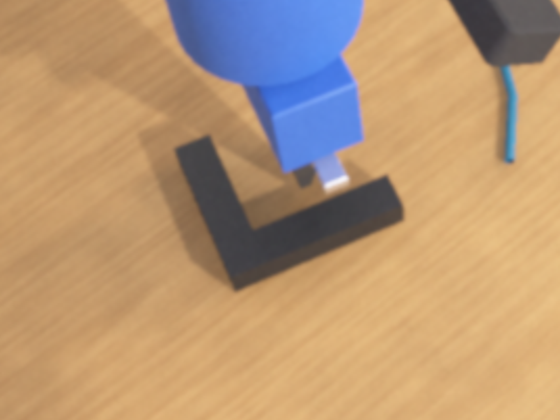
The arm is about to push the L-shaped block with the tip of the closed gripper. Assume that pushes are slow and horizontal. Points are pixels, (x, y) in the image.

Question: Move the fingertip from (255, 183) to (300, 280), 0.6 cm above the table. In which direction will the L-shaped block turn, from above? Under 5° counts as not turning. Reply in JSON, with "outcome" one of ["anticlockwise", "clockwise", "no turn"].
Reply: {"outcome": "no turn"}
